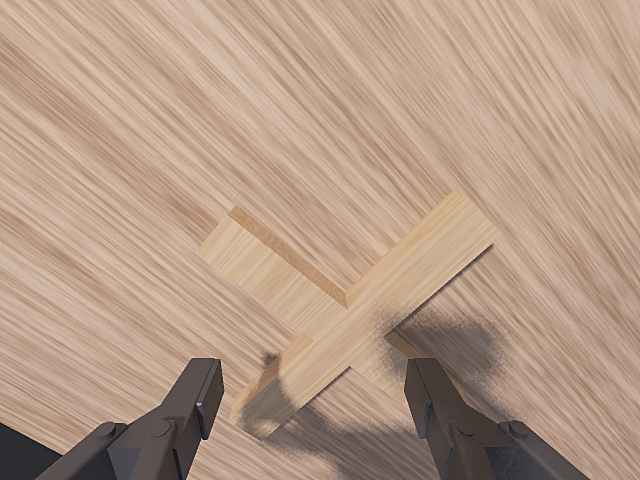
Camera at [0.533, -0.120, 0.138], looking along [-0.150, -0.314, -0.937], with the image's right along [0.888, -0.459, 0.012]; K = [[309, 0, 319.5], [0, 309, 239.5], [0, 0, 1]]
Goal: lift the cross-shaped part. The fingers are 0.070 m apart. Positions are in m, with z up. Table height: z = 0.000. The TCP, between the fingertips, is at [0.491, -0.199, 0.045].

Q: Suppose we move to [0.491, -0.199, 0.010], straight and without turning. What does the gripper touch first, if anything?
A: The cross-shaped part

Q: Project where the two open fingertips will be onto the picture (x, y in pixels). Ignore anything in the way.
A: [243, 320] and [386, 320]

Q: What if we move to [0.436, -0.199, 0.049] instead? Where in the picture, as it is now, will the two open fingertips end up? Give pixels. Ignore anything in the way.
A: [104, 432] and [280, 432]
